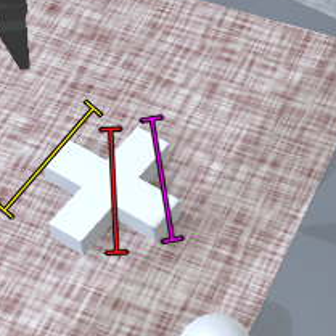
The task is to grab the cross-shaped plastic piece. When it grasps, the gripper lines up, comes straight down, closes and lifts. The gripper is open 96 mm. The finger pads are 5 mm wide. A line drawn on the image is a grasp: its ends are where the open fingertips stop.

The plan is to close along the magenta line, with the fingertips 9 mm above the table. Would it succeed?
No.
